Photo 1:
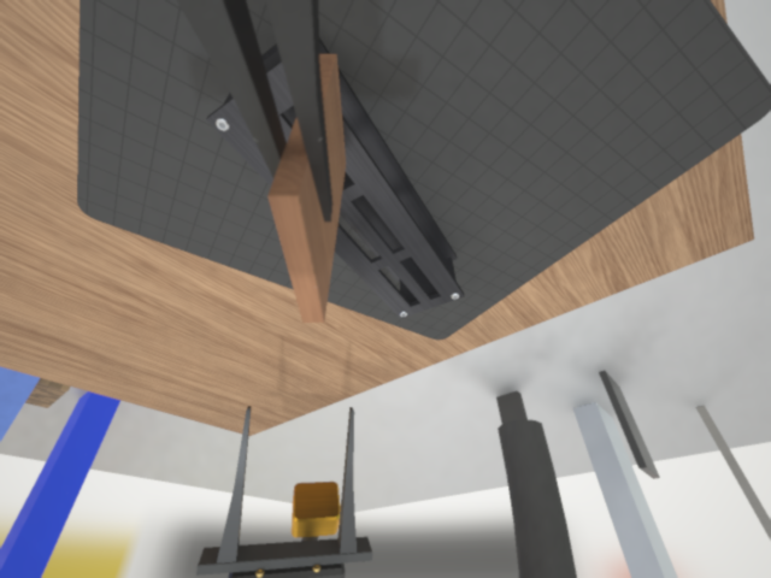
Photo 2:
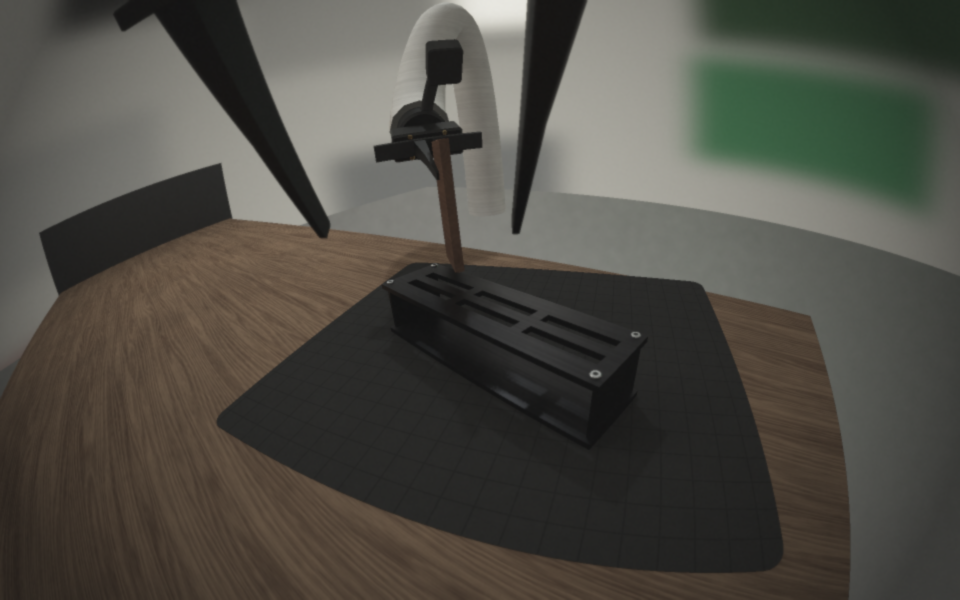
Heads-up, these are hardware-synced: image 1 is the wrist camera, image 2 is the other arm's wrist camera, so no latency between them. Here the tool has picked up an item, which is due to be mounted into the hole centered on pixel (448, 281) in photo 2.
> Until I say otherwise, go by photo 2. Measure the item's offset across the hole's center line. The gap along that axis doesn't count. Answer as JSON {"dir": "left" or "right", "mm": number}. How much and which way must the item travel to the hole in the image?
{"dir": "left", "mm": 6.9}
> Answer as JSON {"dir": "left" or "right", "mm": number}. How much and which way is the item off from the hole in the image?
{"dir": "right", "mm": 6.9}
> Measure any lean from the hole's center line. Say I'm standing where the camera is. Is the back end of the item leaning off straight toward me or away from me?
Away
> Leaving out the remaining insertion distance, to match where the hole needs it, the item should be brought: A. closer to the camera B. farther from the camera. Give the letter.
A
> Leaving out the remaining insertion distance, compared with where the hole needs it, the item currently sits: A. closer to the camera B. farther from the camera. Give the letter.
B
